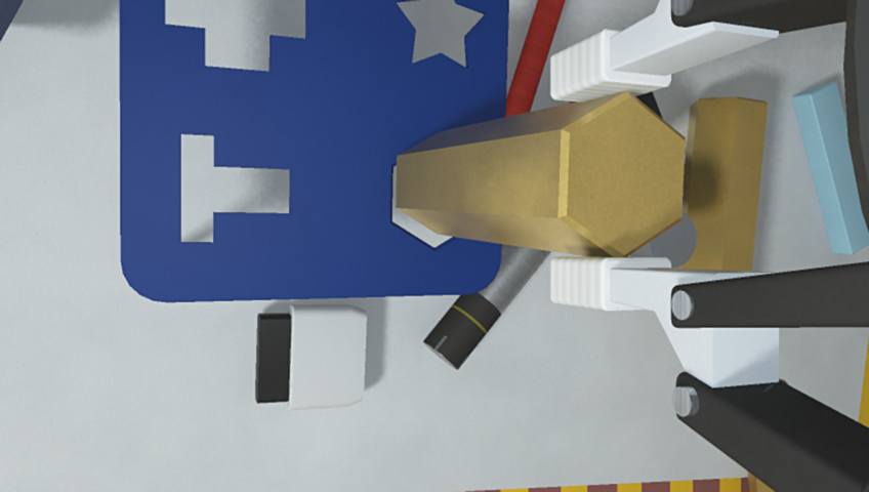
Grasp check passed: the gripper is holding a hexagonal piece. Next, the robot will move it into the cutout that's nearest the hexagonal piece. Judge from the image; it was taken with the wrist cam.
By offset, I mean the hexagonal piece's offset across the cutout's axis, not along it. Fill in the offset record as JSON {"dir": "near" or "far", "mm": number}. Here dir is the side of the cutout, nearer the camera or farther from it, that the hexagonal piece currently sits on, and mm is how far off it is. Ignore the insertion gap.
{"dir": "near", "mm": 0.9}

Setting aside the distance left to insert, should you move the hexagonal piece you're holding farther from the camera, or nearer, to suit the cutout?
Farther

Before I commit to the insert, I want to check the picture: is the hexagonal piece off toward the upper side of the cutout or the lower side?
It's off toward the upper side in the picture.

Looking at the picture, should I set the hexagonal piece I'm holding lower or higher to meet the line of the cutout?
lower

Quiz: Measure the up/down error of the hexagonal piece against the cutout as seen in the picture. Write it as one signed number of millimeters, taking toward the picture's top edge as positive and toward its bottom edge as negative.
+4.1 mm
